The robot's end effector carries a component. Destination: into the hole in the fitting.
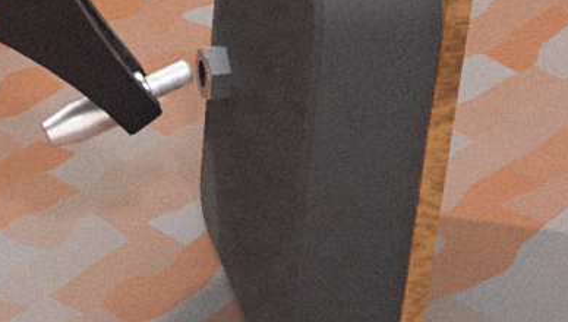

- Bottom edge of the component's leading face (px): [193, 77]
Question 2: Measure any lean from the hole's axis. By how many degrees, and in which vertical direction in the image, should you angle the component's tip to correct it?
19° down
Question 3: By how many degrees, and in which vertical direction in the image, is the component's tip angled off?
19° up
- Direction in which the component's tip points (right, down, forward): [0.90, -0.42, 0.12]
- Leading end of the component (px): [190, 69]
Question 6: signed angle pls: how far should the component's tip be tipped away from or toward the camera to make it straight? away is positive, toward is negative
+4°
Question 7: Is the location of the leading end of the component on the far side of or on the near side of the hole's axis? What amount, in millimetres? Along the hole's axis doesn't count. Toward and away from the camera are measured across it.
1 mm to the near side
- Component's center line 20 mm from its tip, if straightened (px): [102, 78]
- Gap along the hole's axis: 3 mm
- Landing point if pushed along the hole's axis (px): [202, 68]
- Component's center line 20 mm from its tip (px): [109, 107]
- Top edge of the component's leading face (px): [186, 61]
